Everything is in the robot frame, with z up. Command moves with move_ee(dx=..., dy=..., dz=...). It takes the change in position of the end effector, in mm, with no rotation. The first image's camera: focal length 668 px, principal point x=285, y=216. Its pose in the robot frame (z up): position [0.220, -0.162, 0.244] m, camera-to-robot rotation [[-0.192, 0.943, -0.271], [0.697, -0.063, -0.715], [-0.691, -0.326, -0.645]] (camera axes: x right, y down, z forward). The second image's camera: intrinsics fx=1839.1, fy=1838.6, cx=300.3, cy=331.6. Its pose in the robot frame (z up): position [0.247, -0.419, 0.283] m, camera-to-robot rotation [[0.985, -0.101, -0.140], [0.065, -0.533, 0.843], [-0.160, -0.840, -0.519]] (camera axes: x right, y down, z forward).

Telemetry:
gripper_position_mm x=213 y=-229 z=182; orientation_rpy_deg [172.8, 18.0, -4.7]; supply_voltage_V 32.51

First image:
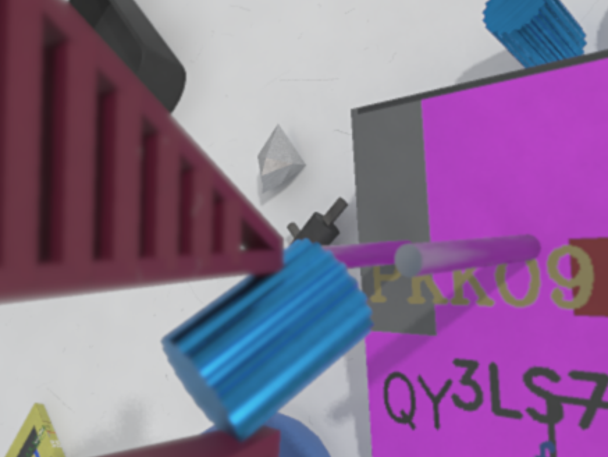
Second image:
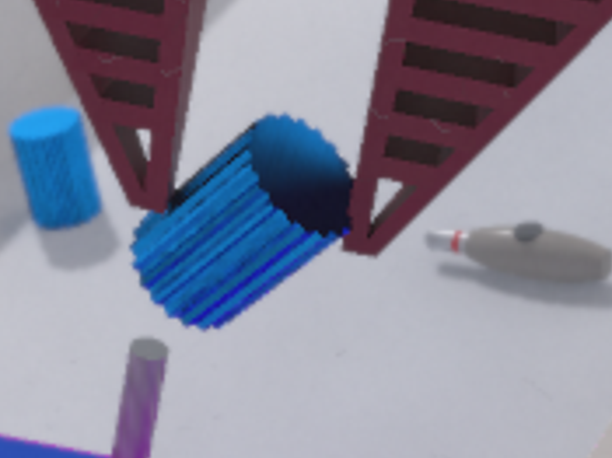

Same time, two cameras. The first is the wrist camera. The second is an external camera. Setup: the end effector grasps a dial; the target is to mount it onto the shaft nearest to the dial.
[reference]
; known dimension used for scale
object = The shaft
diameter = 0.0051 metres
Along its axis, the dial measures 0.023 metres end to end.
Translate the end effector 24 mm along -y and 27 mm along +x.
move_ee(dx=27, dy=-24, dz=0)
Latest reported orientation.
[172.8, 18.0, -4.7]
